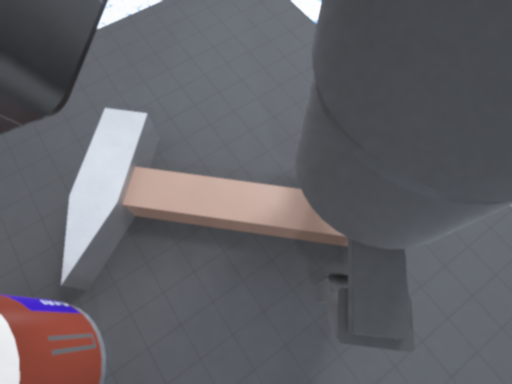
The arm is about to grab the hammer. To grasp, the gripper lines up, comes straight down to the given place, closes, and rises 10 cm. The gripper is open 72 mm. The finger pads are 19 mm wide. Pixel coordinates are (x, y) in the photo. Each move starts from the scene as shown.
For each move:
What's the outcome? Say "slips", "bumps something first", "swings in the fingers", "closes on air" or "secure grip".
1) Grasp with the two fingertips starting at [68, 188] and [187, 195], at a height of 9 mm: bumps something first
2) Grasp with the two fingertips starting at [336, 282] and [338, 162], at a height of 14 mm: swings in the fingers
